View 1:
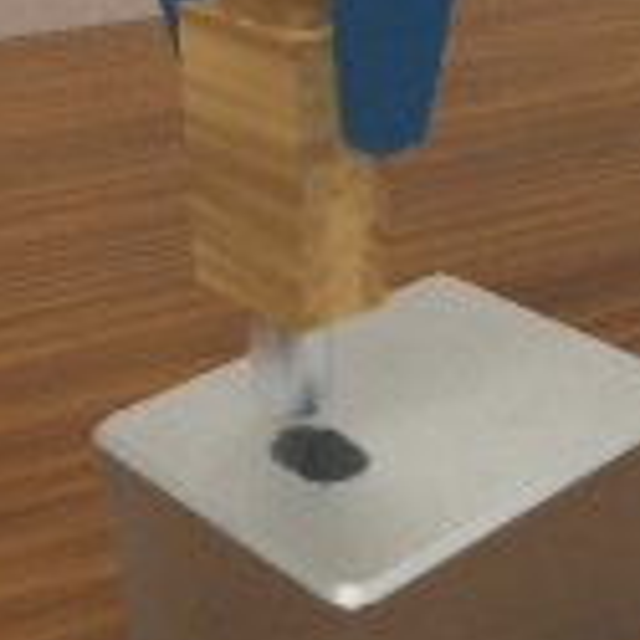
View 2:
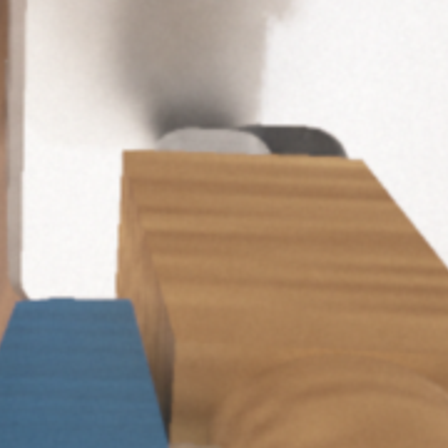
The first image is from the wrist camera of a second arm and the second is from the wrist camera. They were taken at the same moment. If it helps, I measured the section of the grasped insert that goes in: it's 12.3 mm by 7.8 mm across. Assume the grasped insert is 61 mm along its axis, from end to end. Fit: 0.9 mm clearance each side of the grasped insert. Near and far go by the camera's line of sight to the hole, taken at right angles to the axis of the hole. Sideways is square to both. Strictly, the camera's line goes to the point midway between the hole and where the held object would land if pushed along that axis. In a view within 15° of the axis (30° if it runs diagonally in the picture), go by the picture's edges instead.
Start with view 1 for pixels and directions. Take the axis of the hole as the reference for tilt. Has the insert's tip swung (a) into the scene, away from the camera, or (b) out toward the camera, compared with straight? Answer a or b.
b

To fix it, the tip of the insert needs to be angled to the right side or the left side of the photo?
It needs to be angled to the right side.

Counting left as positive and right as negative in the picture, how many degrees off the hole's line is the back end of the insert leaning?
-2°

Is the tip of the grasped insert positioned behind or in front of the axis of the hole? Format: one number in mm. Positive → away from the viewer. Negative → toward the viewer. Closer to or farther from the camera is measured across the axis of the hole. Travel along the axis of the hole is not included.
7.7

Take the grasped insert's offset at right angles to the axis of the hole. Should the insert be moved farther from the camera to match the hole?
No

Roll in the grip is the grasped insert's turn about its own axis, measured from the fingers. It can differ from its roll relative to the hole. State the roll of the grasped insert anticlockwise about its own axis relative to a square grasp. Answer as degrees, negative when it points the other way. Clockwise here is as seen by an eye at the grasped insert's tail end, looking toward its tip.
0

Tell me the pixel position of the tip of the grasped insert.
[291, 399]

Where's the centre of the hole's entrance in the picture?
[318, 452]

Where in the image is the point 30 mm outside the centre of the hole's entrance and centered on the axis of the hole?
[305, 227]

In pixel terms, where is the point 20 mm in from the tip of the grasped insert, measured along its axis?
[288, 251]

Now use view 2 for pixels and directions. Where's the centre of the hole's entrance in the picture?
[278, 170]

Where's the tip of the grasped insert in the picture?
[207, 161]

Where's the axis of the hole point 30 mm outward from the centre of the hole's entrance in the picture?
[362, 333]

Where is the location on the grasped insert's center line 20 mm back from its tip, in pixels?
[248, 250]

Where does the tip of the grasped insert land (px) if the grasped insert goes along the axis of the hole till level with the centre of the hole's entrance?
[201, 147]

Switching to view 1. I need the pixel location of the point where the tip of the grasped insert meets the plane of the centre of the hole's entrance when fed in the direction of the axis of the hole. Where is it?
[292, 422]

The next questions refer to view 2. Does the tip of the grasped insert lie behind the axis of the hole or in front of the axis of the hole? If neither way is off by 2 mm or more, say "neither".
in front

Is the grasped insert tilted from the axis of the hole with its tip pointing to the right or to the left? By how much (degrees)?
1 degree left

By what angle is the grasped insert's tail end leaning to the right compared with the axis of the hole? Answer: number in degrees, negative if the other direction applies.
1
